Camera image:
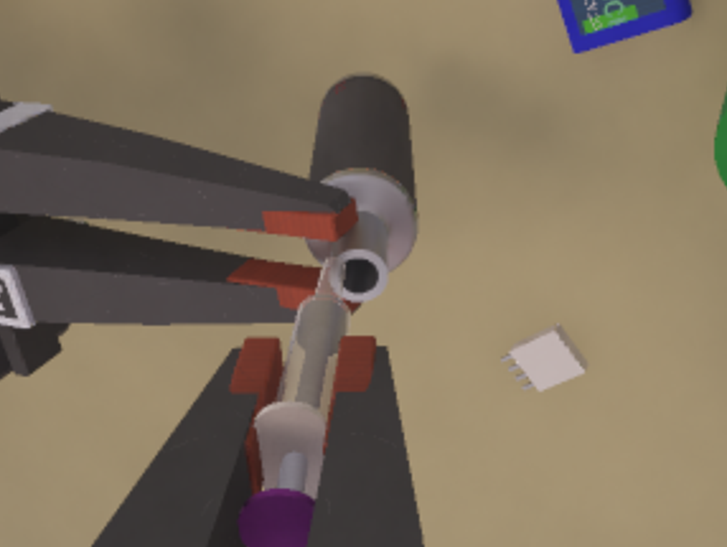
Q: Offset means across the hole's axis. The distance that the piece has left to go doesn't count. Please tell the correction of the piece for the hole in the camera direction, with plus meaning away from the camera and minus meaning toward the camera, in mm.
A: +2.1 mm

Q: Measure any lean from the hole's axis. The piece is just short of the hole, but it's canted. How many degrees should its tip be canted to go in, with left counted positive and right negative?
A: +2.9°

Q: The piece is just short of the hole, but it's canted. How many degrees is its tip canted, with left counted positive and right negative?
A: -2.9°

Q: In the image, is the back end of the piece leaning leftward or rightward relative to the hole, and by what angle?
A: Leftward, 2.9°

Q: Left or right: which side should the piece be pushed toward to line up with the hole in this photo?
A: right

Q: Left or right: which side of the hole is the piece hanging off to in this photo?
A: left

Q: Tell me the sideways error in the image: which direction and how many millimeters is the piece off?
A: Left, 5.3 mm
